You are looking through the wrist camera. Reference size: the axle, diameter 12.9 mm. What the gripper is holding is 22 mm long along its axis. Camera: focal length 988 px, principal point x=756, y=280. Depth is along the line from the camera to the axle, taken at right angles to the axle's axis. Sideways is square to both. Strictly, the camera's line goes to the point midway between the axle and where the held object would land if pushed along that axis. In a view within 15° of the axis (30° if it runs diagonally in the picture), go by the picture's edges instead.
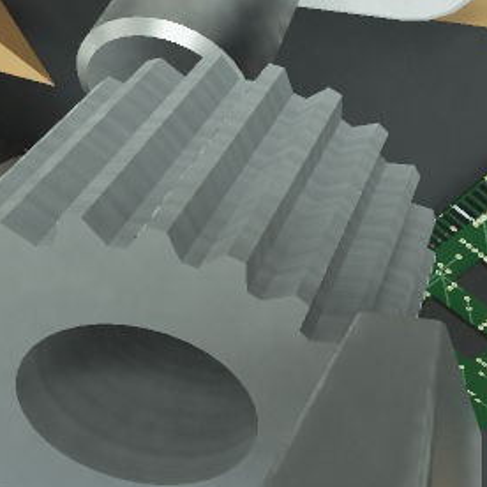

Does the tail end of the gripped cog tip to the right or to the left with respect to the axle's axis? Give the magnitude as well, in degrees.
Left, 6 degrees

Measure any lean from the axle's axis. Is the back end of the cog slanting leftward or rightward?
It slants leftward.

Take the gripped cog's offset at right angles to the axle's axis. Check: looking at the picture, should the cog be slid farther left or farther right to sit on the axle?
Farther left

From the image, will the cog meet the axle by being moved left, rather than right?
Yes

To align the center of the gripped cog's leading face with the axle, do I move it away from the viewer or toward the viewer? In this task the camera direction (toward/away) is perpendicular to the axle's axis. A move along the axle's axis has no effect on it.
Toward

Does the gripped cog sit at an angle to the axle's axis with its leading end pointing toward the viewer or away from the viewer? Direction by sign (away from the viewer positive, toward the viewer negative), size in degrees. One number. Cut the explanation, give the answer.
5

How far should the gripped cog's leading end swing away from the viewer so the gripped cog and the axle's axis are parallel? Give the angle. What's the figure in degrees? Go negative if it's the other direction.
-5
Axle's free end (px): x=162, y=93
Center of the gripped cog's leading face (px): x=253, y=220
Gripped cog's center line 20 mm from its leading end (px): x=155, y=384
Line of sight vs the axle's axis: 40 degrees
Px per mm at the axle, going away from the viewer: 9.4
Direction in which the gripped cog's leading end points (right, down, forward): [-0.09, -0.59, 0.80]
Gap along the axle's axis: 8 mm
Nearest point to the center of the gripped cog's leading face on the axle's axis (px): x=129, y=151
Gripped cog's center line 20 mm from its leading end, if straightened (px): x=181, y=412
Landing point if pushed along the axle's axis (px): x=275, y=162
